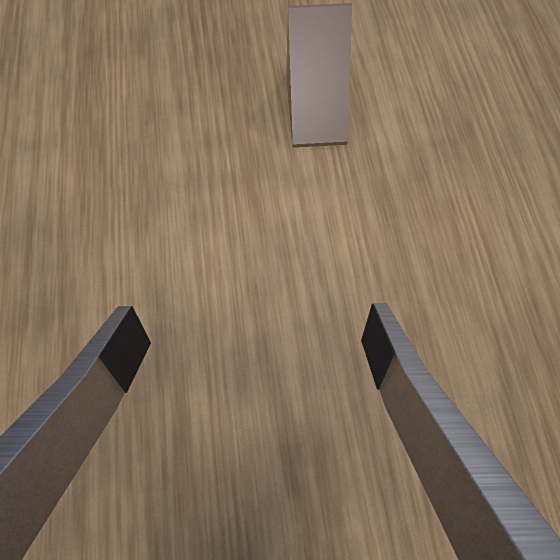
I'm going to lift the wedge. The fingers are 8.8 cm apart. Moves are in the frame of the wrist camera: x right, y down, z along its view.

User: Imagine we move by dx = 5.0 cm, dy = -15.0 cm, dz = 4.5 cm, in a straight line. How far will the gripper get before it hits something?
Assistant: All the way

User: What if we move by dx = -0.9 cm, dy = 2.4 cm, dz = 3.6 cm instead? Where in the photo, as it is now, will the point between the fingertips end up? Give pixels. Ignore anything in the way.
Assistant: (244, 357)

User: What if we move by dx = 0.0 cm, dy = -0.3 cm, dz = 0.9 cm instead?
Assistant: (256, 312)

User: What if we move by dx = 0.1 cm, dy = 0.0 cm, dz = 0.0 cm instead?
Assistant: (255, 324)

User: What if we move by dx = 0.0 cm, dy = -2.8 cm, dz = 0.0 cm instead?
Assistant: (254, 253)

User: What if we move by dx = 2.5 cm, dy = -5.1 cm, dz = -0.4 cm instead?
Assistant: (320, 192)
